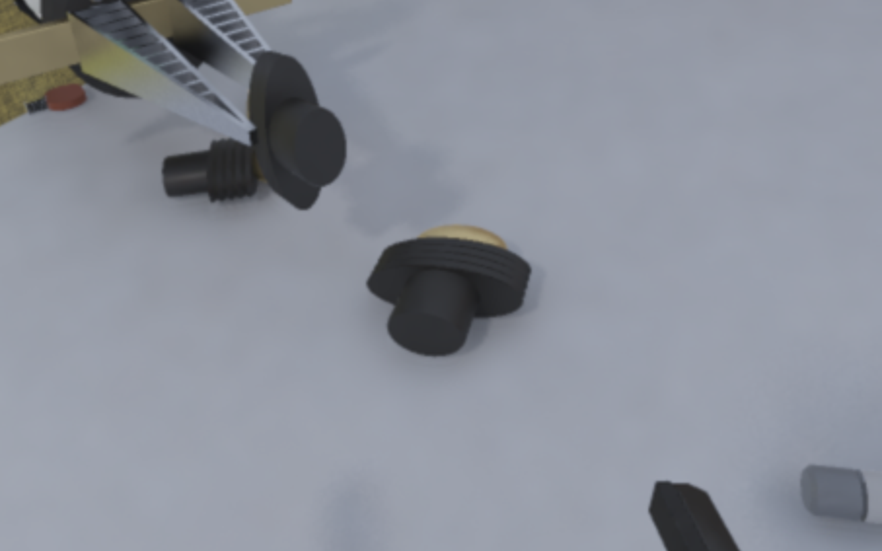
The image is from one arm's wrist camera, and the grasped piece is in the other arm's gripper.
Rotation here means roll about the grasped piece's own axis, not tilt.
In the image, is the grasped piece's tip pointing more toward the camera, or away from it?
Toward
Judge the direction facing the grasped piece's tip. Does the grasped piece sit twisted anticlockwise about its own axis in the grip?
No
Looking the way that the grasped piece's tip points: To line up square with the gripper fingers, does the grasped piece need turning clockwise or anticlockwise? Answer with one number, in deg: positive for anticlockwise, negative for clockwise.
-5.1
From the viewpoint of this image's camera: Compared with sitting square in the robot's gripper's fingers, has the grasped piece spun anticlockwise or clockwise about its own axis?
Clockwise
